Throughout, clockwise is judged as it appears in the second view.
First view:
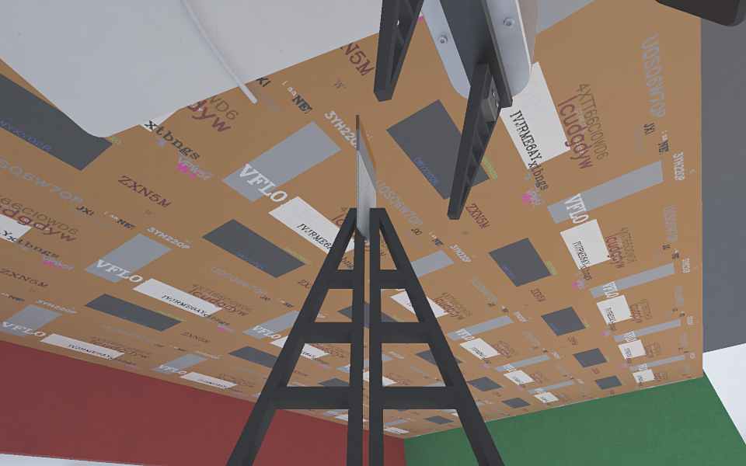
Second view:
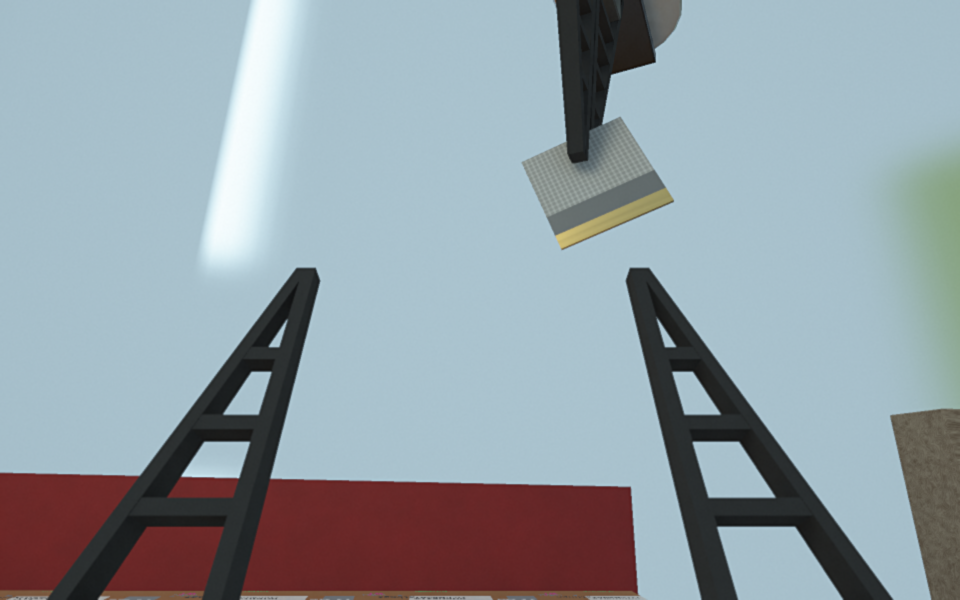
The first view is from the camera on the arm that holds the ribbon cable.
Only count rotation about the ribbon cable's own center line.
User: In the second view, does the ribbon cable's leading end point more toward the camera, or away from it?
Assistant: Toward
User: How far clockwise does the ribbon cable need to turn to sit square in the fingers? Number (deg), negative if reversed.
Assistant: -9
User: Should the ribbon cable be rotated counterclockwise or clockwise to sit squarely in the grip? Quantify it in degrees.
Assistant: Counterclockwise, 9°
